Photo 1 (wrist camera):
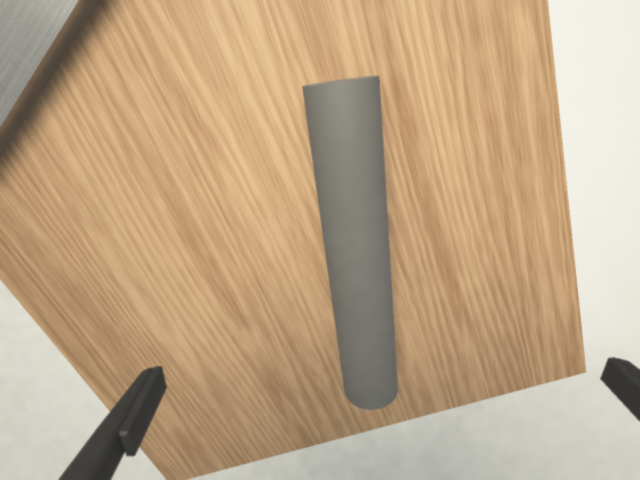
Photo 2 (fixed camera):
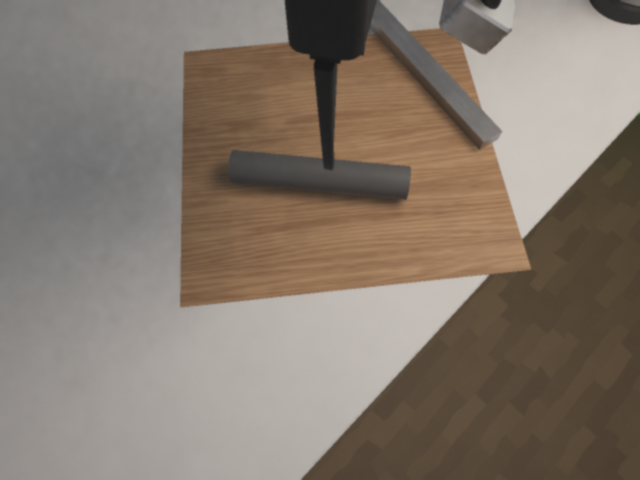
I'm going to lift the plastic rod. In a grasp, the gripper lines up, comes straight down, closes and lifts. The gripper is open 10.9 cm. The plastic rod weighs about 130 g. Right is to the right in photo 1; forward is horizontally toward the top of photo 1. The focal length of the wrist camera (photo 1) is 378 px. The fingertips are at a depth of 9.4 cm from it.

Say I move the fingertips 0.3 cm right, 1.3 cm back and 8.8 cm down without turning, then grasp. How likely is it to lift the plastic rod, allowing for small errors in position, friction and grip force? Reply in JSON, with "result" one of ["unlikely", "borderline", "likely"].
{"result": "unlikely"}

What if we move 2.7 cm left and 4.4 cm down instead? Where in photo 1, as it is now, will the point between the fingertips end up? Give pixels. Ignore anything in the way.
(288, 282)

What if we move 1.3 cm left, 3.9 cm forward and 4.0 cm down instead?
(329, 177)

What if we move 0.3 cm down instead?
(383, 364)
